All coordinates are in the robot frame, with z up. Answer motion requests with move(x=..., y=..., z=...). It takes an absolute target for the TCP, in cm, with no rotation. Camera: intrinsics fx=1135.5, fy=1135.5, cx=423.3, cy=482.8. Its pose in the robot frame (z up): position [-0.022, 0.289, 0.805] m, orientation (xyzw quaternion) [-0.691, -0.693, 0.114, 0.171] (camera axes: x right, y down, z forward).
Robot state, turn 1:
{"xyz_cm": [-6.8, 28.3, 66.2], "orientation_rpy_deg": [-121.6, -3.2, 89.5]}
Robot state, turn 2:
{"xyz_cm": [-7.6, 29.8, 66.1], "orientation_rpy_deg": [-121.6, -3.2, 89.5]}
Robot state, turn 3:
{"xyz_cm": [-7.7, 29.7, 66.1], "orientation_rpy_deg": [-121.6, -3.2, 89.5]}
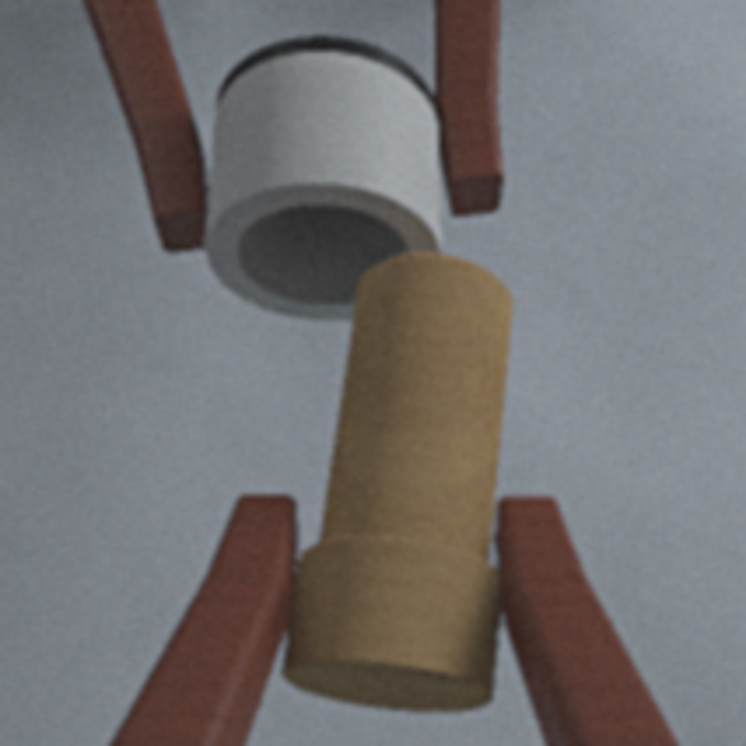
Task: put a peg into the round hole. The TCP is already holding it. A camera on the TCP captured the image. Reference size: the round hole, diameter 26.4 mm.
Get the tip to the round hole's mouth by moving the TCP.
move(x=-8.6, y=28.0, z=65.6)

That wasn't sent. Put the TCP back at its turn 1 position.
move(x=-6.8, y=28.3, z=66.2)
